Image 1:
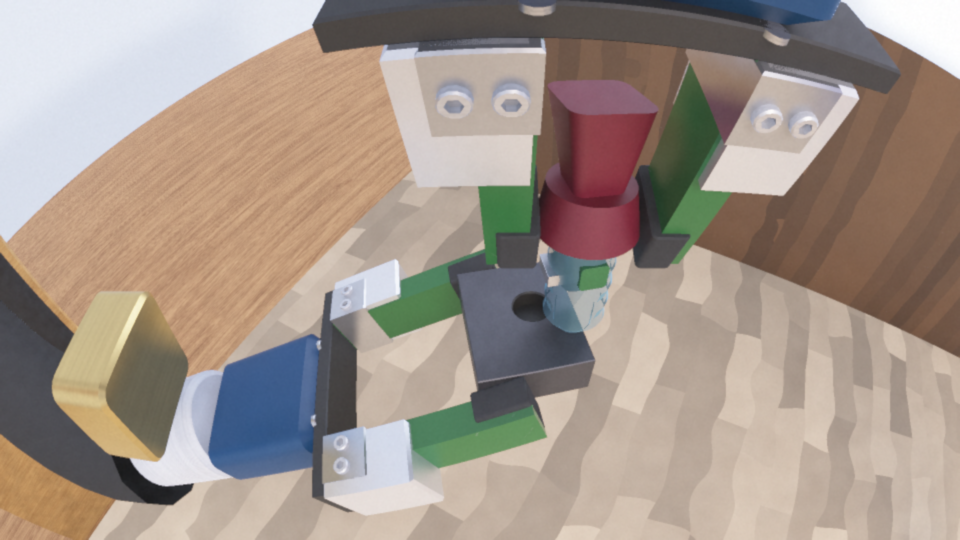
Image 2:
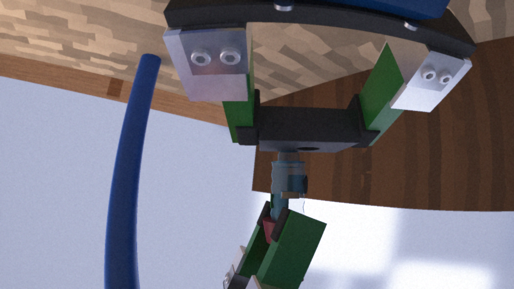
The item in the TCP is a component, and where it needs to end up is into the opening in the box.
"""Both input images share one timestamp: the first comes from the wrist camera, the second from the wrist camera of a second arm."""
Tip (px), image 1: x=571, y=319
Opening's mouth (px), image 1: x=531, y=306
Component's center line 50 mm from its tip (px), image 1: x=591, y=191
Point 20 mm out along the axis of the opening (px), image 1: x=534, y=262
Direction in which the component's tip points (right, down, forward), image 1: [0.05, 0.72, 0.69]
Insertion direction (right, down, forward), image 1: [0.05, 0.72, 0.69]
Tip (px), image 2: x=288, y=151
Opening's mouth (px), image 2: x=307, y=148
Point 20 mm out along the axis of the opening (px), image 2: x=307, y=186
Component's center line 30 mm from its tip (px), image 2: x=287, y=202
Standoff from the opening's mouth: 0.2 mm
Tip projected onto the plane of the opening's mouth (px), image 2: x=288, y=151
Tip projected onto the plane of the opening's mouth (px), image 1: x=571, y=320

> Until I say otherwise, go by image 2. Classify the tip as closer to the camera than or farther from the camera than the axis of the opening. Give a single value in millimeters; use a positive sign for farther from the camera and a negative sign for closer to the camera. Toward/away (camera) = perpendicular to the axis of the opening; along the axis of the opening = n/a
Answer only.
9.8

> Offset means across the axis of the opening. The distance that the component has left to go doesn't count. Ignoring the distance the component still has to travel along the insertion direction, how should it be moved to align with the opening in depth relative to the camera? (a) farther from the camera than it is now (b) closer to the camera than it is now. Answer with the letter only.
b

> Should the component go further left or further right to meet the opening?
right

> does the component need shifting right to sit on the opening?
yes
